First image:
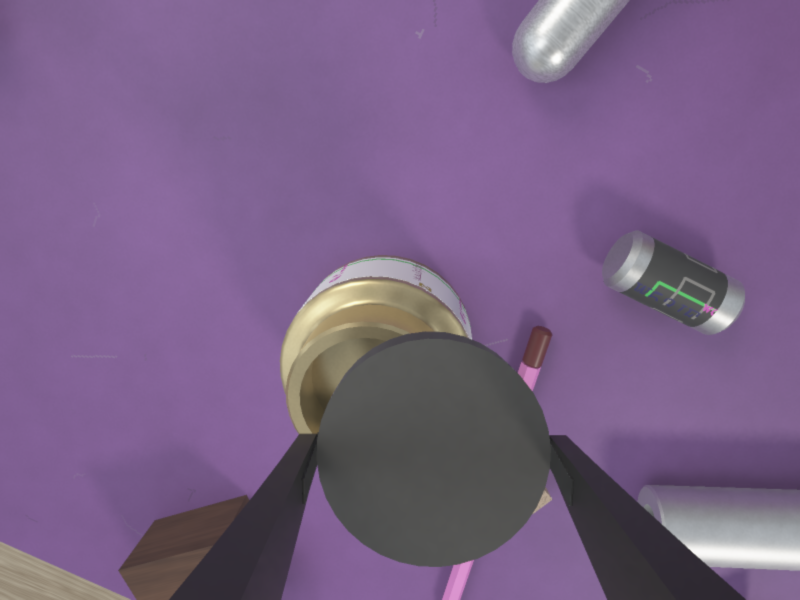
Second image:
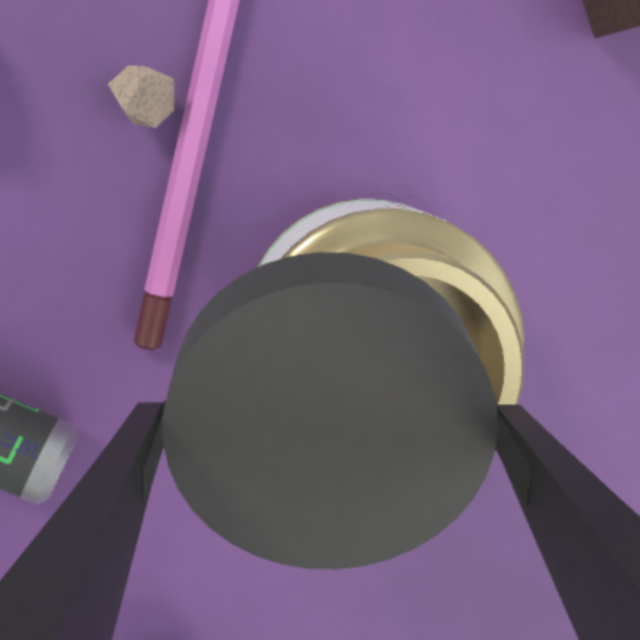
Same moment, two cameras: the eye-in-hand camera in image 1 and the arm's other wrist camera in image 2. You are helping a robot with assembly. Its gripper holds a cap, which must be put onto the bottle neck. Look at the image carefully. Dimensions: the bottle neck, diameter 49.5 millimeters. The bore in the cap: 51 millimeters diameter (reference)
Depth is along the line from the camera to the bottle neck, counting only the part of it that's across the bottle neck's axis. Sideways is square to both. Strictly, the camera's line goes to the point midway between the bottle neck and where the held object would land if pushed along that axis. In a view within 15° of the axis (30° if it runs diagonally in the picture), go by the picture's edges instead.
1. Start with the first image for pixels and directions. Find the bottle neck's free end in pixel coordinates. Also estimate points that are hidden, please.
(368, 402)
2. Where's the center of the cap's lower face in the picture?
(430, 436)
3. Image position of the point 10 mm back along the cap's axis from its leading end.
(432, 450)
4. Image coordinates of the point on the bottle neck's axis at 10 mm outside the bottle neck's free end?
(363, 420)
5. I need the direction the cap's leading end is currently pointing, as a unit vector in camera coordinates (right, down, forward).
[0.01, -0.08, 1.00]
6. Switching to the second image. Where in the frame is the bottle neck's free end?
(407, 373)
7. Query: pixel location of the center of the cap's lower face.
(325, 393)
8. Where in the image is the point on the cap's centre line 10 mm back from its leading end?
(328, 424)
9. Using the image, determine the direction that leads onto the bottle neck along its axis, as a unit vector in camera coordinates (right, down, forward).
[-0.07, -0.09, 0.99]
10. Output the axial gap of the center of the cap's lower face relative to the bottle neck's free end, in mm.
15 mm
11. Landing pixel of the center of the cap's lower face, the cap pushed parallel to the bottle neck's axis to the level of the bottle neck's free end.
(317, 369)
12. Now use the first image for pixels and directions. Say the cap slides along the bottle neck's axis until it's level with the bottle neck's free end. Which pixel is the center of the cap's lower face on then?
(431, 408)
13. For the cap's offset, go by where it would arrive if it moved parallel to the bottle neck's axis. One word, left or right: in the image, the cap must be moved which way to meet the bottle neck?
left
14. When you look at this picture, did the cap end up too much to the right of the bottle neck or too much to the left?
right
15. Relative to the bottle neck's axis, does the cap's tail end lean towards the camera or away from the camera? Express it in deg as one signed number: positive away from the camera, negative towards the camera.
-14
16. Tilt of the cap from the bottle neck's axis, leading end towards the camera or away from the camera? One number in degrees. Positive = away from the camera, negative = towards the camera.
14
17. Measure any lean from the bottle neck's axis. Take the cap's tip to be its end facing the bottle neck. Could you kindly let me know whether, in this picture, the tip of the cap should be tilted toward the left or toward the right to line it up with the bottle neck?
The tip should be tilted toward the right.
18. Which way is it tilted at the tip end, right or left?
left
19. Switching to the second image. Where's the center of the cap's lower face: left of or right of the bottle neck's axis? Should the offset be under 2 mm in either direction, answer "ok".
Left
